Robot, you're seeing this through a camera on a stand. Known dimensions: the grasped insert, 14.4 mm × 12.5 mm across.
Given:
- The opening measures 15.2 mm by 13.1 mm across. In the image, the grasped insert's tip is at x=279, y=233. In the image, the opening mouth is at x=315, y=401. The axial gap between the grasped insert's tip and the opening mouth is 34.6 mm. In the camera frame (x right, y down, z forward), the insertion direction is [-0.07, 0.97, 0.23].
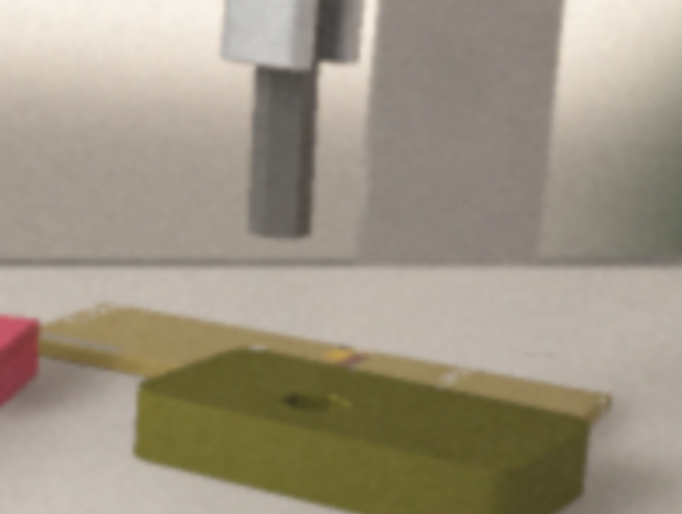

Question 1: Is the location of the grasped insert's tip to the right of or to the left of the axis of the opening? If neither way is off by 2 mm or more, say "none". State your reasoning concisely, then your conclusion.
Tip at x=279, y=233, opening at x=315, y=401
Gap along the axis ≈ 34.6 mm
Pushed straight in, it lands at x=267, y=381
Its miss has a component of 49.2 px left
Scale that way ≈ 4.43 px/mm
Offset = 49.2 / 4.43 = 11.1 mm
So: Left
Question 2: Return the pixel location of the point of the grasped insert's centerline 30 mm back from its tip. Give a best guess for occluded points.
x=285, y=101
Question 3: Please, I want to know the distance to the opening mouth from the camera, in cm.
46.0 cm
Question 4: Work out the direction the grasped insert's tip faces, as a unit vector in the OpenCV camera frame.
[-0.04, 0.98, 0.21]
